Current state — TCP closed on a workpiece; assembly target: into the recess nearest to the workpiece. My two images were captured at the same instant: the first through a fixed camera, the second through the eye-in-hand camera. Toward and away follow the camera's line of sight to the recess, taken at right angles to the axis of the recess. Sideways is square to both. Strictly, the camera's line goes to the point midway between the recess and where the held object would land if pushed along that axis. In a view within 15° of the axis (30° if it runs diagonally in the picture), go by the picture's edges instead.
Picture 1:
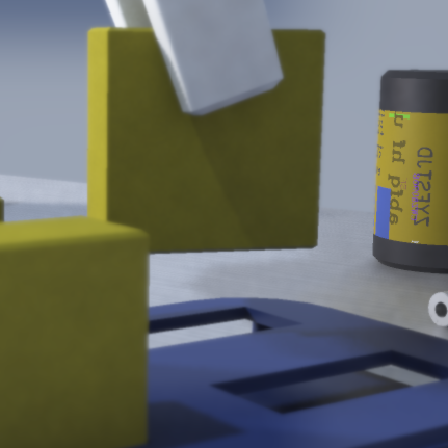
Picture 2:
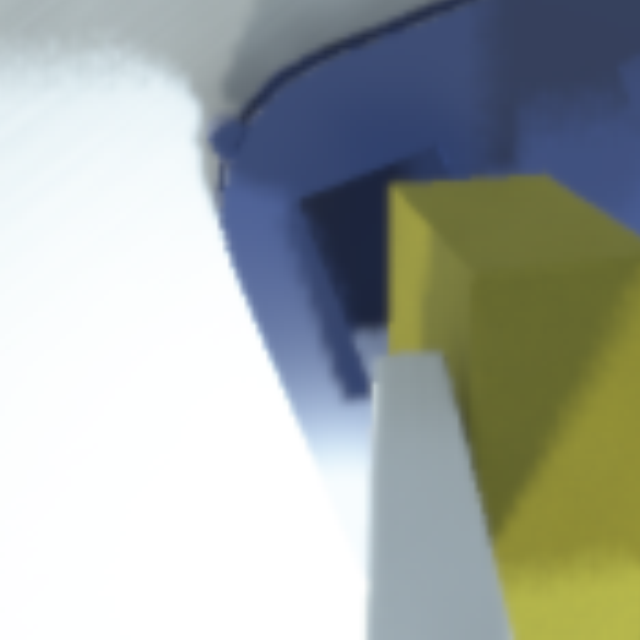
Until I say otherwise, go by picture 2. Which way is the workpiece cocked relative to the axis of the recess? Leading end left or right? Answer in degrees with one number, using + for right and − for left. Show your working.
Leading end at x=465, y=349
30 mm back along its center line: x=537, y=440
If it were straight, that would be at x=537, y=440
The difference has a component of 0.0 px right
At about 11.25 px/mm, that's 0.0 / 11.25 = 0.0 mm
Its back end leans asin(0.0 / 30) = 0° that way
=> 0

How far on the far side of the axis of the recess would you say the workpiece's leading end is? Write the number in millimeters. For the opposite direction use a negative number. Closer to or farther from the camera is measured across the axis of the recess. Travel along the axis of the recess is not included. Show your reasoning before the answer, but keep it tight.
Picture 2: leading end at x=465, y=349, recess at x=427, y=320
Picture 1: leading end at x=200, y=244, recess at x=191, y=327
Let g be the gap along the axis, d the offset away from picture 2's camera, and s the offset to the right in picture 2
s ≈ 1.4 mm
In picture 2 it looks 5.0 mm out along the axis: 0.35 g + 0.94 d - 0.01 s = 5.0
In picture 1 it looks 15.4 mm out along the axis: 0.97 g - 0.18 d - 0.15 s = 15.4
Solving: g = 16.0 mm, d = -0.6 mm
=> -0.6

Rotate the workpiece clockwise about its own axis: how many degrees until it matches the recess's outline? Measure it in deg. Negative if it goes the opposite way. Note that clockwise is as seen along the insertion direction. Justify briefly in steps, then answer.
Across its leading end, its midline runs from x=394, y=354 to x=534, y=342
Matched to the recess, that would run from x=398, y=376 to x=530, y=321
So it's rolled about 20° clockwise
=> -20

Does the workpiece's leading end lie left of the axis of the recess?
no
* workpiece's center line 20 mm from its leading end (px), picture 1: x=202, y=137
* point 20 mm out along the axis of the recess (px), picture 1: x=193, y=222
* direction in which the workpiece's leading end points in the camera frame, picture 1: [-0.01, 0.98, 0.18]
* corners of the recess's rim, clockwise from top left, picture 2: x=296, y=199, x=439, y=143, x=551, y=429, x=413, y=486
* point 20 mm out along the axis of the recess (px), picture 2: x=464, y=370
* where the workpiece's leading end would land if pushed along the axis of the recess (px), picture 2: x=435, y=310
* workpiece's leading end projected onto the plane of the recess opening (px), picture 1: x=198, y=328

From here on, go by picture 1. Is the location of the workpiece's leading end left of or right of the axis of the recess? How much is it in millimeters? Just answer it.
right, 1.4 mm

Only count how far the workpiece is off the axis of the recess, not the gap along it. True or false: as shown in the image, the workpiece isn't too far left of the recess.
True
